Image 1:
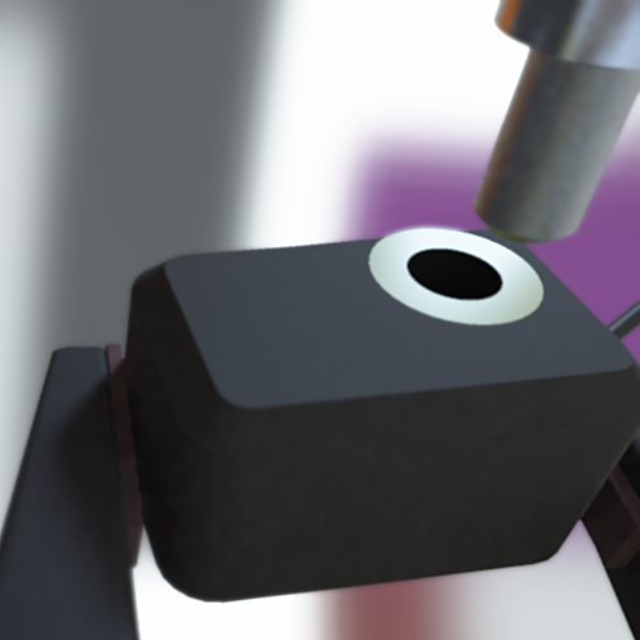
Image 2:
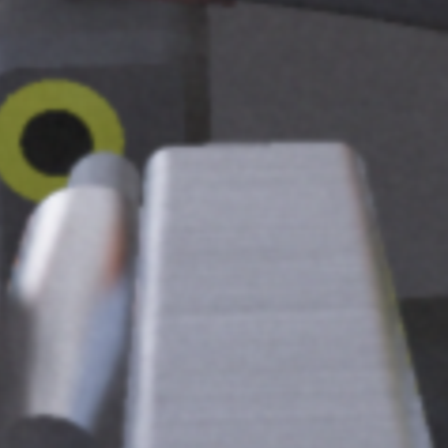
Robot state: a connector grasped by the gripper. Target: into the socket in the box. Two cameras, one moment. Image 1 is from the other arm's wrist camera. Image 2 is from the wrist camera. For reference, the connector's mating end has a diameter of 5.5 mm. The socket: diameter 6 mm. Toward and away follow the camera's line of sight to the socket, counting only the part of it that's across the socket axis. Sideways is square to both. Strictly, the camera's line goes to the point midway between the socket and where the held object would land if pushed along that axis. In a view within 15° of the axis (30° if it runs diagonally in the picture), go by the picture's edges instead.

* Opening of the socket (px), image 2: (56, 143)
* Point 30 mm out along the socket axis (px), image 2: (13, 342)
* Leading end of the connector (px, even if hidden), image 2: (106, 181)

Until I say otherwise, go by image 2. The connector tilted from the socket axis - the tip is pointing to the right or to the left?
Right

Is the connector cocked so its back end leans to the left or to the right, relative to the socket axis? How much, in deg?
2 degrees left

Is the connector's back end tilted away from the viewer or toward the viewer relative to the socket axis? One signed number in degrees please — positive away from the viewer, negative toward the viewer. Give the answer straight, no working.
0
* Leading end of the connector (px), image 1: (520, 226)

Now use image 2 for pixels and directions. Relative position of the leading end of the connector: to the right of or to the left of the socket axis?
Right

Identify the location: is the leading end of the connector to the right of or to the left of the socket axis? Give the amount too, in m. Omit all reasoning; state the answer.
0.0043 m right
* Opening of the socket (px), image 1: (453, 273)
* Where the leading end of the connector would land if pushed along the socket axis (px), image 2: (111, 146)
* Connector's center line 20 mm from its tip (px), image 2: (77, 317)
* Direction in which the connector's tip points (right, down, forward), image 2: [0.03, -0.24, 0.97]
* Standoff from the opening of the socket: 0.0064 m
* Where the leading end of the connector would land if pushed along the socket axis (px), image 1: (481, 315)
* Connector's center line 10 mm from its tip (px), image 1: (590, 51)

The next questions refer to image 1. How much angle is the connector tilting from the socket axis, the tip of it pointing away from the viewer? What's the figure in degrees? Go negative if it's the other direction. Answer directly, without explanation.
-1

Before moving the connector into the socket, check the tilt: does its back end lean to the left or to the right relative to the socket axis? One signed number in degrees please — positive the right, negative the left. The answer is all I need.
-1

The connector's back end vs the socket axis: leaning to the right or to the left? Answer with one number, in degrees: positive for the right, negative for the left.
-1
